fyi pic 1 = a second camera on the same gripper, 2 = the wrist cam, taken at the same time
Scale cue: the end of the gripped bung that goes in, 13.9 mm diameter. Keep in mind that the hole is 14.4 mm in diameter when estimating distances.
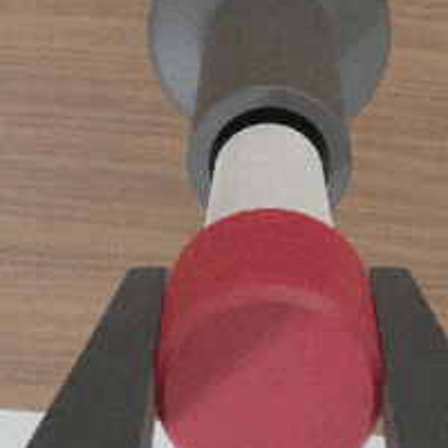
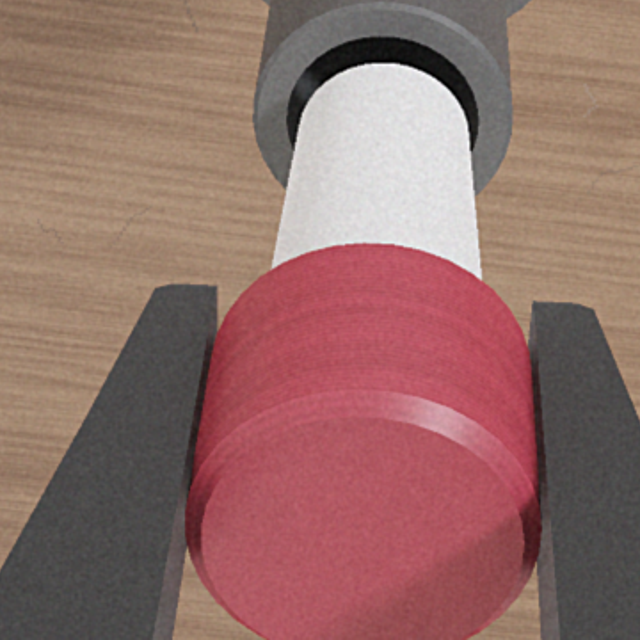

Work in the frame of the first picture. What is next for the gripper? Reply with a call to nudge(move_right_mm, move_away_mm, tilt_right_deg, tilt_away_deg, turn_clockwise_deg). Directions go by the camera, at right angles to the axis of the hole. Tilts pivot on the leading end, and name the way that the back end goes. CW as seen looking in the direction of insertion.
nudge(0.1, -0.1, 0, 0, 0)
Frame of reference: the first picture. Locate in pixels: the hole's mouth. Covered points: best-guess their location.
(269, 164)
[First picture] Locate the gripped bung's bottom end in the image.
(268, 174)
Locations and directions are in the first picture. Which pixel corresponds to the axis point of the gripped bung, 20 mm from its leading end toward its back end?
(268, 257)
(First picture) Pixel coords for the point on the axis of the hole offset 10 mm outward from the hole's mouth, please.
(269, 201)
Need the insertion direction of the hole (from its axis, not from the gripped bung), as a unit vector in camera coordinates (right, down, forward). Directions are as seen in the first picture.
[0.00, -0.23, 0.97]
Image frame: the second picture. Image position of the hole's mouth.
(382, 122)
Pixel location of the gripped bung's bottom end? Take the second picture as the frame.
(383, 138)
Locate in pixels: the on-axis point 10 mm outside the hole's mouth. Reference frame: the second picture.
(379, 192)
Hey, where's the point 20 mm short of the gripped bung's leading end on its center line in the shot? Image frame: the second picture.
(375, 293)
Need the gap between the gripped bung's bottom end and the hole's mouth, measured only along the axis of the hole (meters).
0.0026
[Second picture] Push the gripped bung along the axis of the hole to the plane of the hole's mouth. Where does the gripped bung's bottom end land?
(384, 121)
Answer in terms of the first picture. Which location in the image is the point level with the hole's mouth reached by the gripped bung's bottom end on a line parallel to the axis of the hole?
(268, 165)
